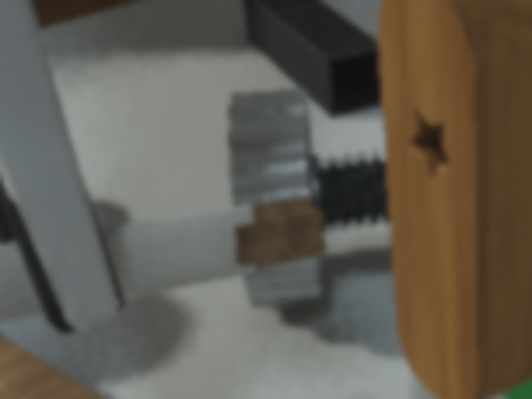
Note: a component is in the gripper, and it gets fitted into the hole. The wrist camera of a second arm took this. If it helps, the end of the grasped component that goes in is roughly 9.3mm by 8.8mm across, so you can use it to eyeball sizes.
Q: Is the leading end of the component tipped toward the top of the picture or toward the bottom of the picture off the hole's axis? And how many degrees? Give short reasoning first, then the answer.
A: Leading end at x=315, y=227
30 mm back along its center line: x=113, y=264
If it were straight, that would be at x=126, y=298
The difference has a component of 36.2 px toward the top of the picture
At about 7.47 px/mm, that's 36.2 / 7.47 = 4.8 mm
Its back end leans asin(4.8 / 30) = 9° that way, so its leading end points toward the bottom of the picture
Answer: 9 degrees down
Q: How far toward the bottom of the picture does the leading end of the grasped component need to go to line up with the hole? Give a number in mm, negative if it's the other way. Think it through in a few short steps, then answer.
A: Leading end at x=315, y=227, hole at x=429, y=147
Gap along the axis ≈ 20.7 mm
Pushed straight in, it lands at x=429, y=185
Its miss has a component of 35.9 px toward the bottom of the picture
Scale that way ≈ 6.63 px/mm
Offset = 35.9 / 6.63 = 5.4 mm
Answer: -5.4
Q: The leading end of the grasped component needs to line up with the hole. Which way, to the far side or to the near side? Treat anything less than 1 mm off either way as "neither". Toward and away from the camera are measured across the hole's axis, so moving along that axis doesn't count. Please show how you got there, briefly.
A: Leading end at x=315, y=227, hole at x=429, y=147
Gap along the axis ≈ 20.7 mm
Pushed straight in, it lands at x=429, y=185
Its miss has a component of 12.0 px to the far side
Scale that way ≈ 3.36 px/mm
Offset = 12.0 / 3.36 = 3.6 mm
Answer: Near side
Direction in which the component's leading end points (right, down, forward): [0.89, -0.22, 0.40]
